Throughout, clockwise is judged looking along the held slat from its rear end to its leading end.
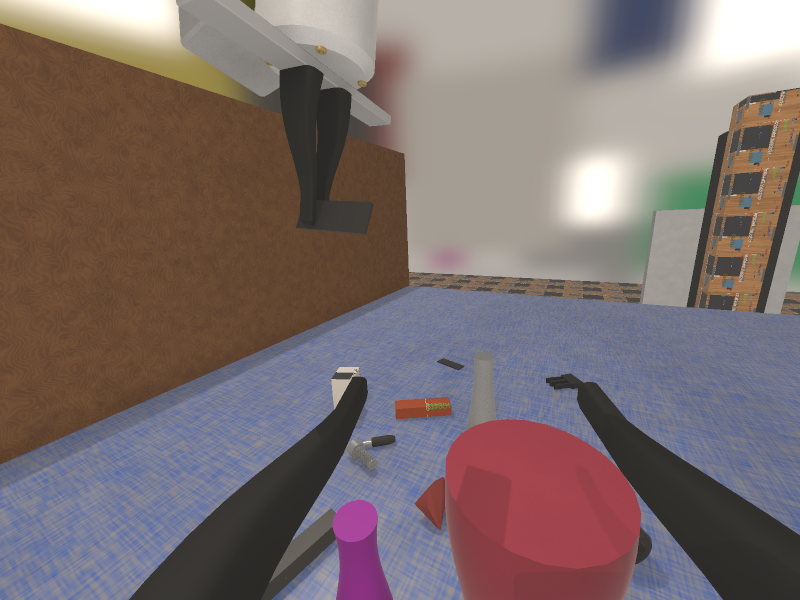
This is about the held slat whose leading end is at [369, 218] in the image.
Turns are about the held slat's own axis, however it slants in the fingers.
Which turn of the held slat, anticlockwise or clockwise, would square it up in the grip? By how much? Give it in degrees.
20 degrees clockwise
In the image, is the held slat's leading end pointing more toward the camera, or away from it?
toward
